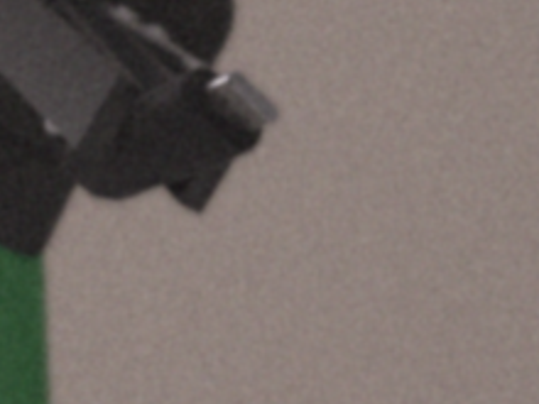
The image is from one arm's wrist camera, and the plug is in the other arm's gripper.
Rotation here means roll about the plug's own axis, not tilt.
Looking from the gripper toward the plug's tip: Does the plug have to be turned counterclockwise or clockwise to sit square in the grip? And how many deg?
16° clockwise
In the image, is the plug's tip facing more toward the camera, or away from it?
toward
